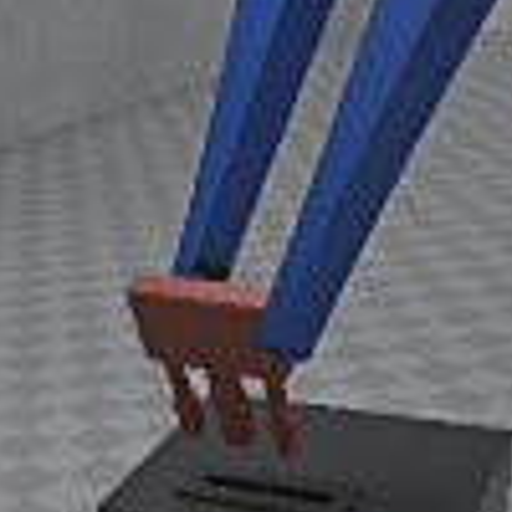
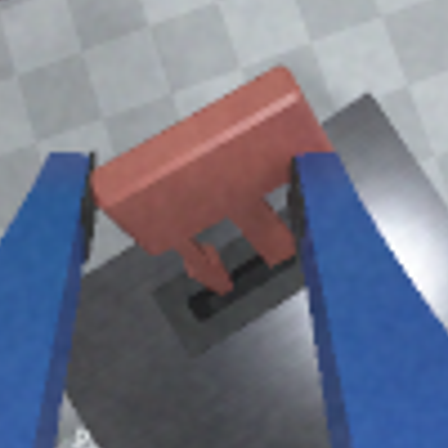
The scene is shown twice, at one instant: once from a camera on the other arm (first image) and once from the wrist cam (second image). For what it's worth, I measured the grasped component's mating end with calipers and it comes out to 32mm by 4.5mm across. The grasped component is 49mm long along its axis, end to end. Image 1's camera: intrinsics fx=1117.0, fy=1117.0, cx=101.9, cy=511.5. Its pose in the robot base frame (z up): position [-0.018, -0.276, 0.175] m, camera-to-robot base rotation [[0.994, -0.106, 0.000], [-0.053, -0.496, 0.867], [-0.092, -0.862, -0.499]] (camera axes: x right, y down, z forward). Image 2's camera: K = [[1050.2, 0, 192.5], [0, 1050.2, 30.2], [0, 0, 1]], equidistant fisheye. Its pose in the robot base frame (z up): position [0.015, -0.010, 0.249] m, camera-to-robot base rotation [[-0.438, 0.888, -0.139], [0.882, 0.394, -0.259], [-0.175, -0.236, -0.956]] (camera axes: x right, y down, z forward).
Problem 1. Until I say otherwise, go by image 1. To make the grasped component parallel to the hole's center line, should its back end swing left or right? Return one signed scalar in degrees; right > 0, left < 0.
9

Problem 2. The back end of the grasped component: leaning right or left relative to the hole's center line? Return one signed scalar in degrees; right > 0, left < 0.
-9

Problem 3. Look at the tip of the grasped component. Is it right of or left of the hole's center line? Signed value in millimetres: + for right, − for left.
-5.9

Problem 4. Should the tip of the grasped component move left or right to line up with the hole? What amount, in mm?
5.9 mm right

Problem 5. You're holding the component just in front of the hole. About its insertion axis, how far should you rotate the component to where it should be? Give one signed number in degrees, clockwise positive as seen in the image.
-4°

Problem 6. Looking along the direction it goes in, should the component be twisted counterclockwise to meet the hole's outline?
Yes.

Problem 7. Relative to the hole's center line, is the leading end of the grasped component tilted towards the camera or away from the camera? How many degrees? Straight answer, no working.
21° away

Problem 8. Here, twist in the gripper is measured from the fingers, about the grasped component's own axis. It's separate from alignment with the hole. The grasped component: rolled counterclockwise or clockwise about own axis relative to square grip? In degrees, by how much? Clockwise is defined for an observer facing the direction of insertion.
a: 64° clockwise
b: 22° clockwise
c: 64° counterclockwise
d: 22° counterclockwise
d

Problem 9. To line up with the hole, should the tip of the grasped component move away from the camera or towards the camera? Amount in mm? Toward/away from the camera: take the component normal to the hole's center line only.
2.5 mm towards

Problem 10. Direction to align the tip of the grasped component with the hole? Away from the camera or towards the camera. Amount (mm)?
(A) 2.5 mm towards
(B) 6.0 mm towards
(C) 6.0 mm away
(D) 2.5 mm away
A
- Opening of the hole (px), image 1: (266, 488)
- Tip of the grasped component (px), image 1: (241, 441)
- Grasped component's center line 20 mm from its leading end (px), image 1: (225, 384)
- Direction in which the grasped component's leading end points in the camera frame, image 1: [0.28, 0.61, 0.74]
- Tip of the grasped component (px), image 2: (281, 250)
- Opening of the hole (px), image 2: (260, 269)
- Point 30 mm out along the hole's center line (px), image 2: (241, 266)
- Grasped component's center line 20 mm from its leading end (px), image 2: (249, 209)
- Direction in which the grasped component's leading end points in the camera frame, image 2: [0.35, 0.53, 0.77]
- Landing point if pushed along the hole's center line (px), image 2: (287, 252)
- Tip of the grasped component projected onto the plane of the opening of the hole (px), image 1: (243, 484)

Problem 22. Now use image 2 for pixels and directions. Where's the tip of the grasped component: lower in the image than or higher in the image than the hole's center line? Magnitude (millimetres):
3.4 mm higher

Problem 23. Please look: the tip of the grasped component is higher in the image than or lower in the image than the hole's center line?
Higher
